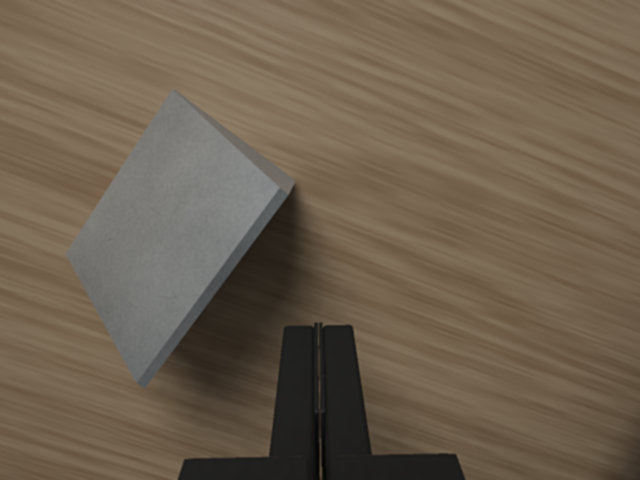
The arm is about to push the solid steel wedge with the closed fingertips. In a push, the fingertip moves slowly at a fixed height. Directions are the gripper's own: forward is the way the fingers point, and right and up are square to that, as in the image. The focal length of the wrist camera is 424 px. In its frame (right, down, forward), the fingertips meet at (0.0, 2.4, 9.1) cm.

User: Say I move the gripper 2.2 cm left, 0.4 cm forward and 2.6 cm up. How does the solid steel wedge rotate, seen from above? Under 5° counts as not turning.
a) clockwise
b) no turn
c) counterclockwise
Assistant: c
